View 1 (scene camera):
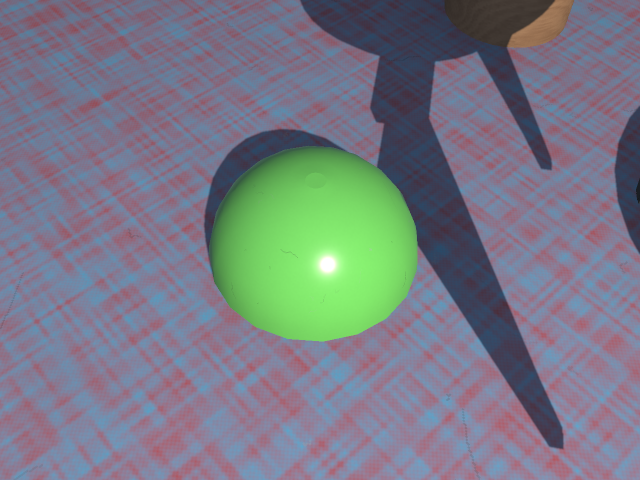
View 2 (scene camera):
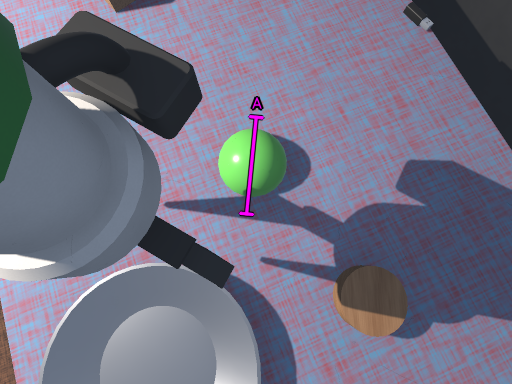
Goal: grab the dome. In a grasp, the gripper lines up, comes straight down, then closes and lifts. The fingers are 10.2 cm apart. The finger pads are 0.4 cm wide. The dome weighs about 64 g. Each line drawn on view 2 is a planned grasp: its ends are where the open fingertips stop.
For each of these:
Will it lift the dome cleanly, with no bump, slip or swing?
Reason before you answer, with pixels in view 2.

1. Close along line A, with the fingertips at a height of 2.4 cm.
Open fingertips: (246, 213) and (256, 117)
Way in: clear.
The fingers overlap it by 1.3 cm from their tips.
They meet a corner or a slope.
That's too steep for friction to hold.
Answer: No.
